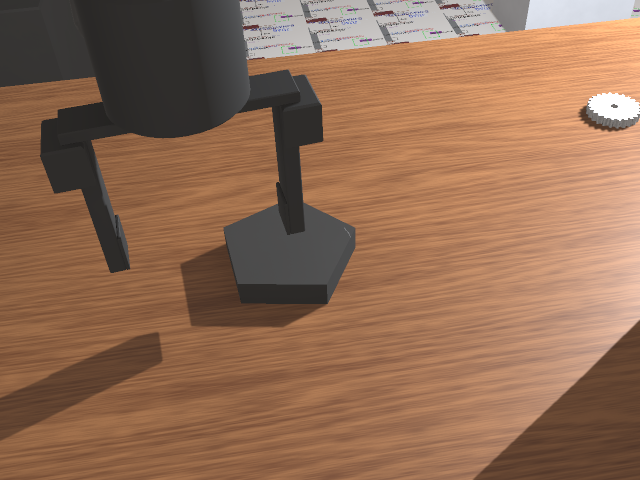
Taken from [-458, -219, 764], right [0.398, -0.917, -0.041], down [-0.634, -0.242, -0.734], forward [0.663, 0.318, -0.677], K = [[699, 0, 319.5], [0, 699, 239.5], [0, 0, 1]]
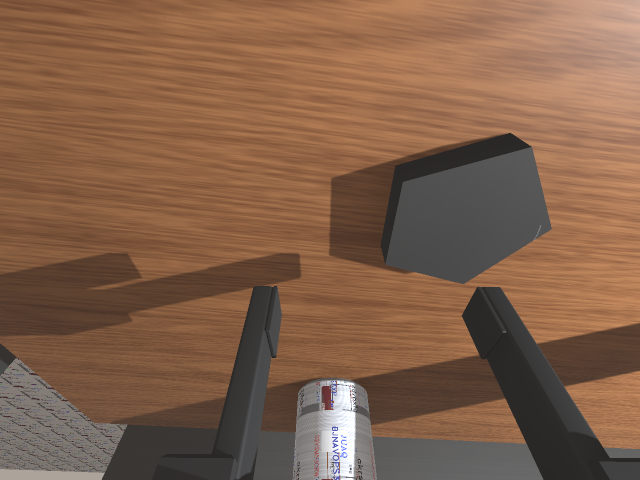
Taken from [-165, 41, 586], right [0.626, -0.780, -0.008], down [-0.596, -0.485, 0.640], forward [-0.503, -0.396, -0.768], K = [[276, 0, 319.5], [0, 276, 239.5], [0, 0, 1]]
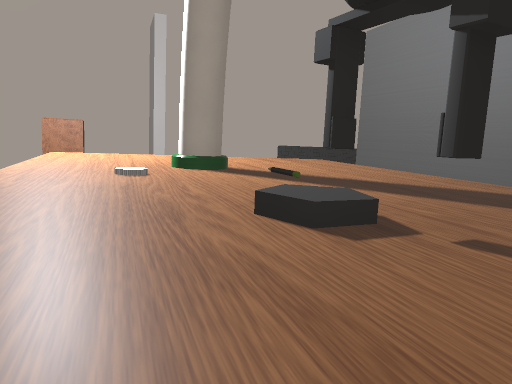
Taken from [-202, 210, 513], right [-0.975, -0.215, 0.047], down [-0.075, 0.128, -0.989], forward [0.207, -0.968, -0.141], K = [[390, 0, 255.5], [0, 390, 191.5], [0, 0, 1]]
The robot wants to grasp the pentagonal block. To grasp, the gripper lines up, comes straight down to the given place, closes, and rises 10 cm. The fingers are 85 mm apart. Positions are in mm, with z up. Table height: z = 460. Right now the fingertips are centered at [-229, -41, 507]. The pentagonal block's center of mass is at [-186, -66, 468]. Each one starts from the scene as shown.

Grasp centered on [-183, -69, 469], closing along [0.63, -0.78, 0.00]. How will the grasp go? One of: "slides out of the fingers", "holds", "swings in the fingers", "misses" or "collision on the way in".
holds

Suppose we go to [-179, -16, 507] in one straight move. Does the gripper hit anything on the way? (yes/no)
no

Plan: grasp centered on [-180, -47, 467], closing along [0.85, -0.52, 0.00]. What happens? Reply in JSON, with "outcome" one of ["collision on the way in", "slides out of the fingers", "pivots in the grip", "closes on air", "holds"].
{"outcome": "holds"}
